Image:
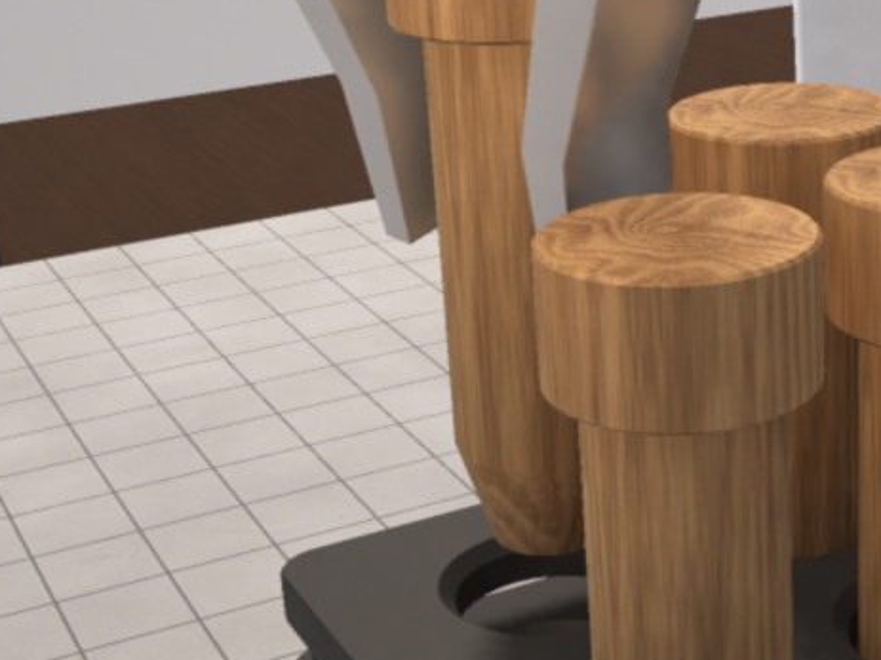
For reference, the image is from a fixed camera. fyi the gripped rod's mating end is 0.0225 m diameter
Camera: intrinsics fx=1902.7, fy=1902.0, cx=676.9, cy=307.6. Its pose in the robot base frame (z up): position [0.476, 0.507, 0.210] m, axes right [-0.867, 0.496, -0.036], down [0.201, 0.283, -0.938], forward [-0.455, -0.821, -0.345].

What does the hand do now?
It's lined up and straight, so guide it straight in.
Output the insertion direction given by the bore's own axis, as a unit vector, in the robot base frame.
[0.00, 0.00, -1.00]
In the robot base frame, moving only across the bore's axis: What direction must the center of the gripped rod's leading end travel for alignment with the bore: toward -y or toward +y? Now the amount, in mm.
+y, 0.4 mm
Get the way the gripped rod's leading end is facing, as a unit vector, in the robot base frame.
[0.00, -0.01, -1.00]
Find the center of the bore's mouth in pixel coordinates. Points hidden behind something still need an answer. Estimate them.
(552, 577)
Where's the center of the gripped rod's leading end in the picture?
(550, 529)
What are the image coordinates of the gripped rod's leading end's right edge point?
(606, 525)
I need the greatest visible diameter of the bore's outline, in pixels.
197 px
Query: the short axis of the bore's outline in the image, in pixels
93 px
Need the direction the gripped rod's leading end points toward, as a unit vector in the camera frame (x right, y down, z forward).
[0.03, 0.94, 0.35]
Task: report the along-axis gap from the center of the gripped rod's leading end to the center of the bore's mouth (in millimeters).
6.6 mm
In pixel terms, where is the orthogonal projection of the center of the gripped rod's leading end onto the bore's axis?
(549, 531)
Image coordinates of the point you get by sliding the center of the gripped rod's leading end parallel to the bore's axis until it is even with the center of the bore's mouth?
(553, 575)
